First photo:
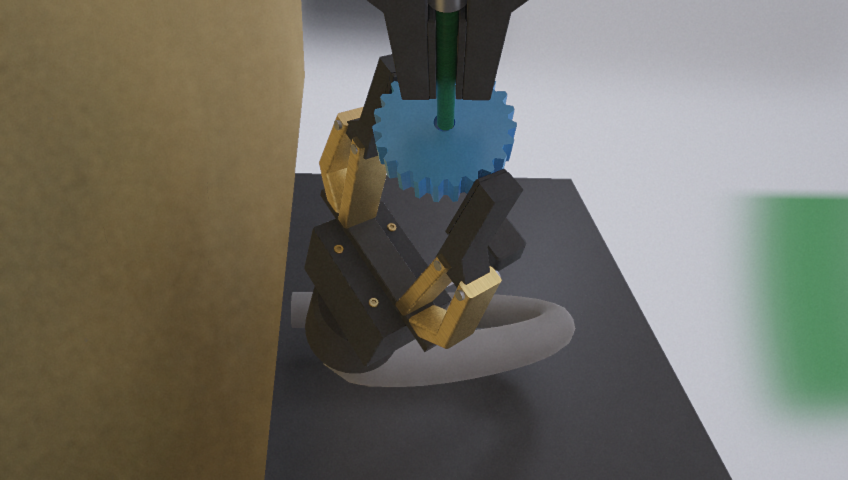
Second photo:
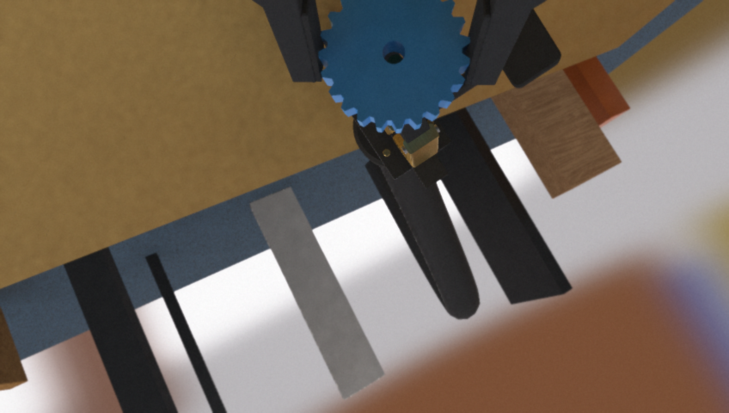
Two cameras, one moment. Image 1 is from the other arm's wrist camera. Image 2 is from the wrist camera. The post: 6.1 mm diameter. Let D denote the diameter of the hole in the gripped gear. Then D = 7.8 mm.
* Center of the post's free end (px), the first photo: (445, 123)
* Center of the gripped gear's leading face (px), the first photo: (444, 122)
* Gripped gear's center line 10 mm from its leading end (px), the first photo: (444, 137)
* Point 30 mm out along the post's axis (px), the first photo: (444, 164)
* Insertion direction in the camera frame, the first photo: [-0.03, -0.33, -0.94]
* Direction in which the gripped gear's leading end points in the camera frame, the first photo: [-0.03, -0.34, -0.94]
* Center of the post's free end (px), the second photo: (395, 62)
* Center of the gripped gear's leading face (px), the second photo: (393, 62)
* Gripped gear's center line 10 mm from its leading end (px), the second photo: (393, 54)
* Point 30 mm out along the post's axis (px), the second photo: (396, 35)
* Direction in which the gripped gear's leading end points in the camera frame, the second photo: [0.06, -0.07, 1.00]
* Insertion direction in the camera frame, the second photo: [0.06, -0.07, 1.00]
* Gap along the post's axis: 0.0002 m
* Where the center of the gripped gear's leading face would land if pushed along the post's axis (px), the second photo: (393, 62)
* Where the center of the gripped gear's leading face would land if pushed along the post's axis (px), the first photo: (444, 121)

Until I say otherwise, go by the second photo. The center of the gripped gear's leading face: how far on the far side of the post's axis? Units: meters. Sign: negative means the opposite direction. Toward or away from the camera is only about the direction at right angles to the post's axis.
0.0000

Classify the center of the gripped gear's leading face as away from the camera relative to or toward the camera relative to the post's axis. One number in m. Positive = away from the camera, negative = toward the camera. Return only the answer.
0.0000
